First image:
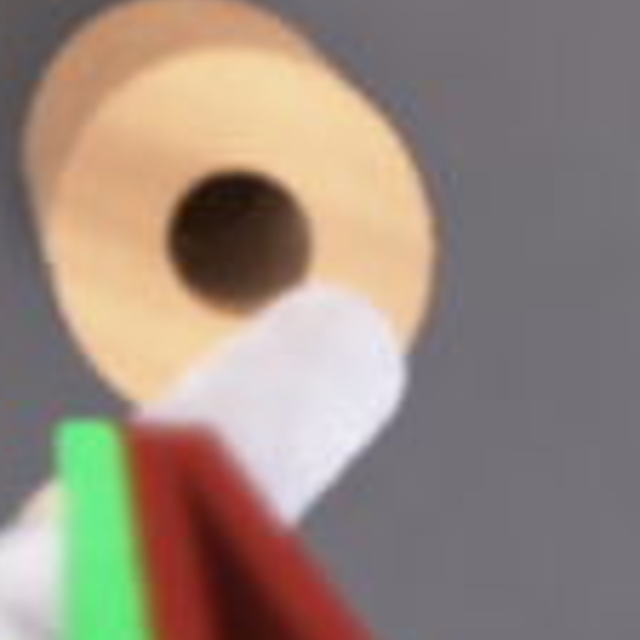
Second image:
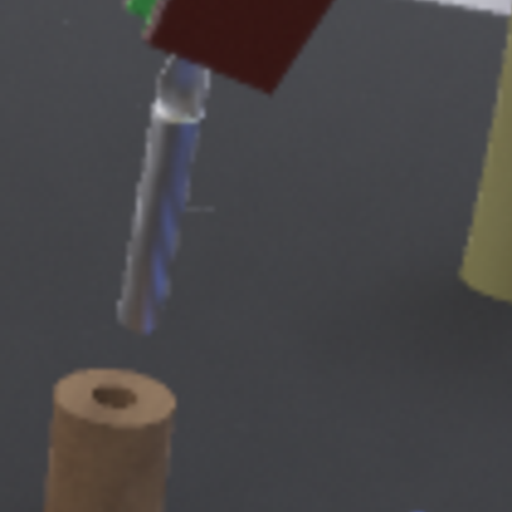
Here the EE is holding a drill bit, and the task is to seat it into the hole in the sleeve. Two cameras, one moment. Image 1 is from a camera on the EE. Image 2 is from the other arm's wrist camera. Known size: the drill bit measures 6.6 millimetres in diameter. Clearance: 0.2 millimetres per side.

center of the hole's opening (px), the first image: [239, 243]
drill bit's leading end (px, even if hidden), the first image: [331, 359]
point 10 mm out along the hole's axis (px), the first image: [264, 284]
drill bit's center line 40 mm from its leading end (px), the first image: [80, 593]
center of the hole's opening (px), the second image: [115, 396]
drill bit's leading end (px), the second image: [139, 319]
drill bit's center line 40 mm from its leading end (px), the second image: [180, 97]
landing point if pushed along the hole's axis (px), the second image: [132, 389]
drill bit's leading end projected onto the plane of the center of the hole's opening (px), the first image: [298, 306]

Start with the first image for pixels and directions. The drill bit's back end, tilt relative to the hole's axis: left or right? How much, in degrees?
left, 20 deg

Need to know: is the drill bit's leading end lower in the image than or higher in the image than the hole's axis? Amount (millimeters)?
lower, 2.9 mm
